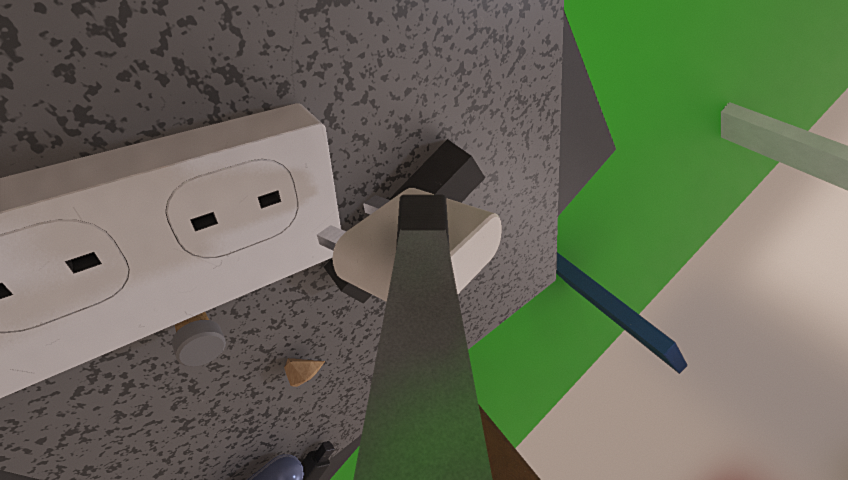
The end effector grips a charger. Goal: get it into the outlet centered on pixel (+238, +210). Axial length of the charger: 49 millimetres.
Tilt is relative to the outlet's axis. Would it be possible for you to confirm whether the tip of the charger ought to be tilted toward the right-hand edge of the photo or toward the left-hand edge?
It ought to be tilted toward the right-hand edge.
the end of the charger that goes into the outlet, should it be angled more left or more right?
right
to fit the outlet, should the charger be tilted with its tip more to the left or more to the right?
right
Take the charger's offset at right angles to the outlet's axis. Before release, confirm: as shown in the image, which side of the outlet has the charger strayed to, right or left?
Right
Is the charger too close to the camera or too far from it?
Too far
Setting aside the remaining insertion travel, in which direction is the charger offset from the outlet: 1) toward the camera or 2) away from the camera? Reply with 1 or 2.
2
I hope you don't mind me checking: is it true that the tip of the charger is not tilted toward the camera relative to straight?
Yes
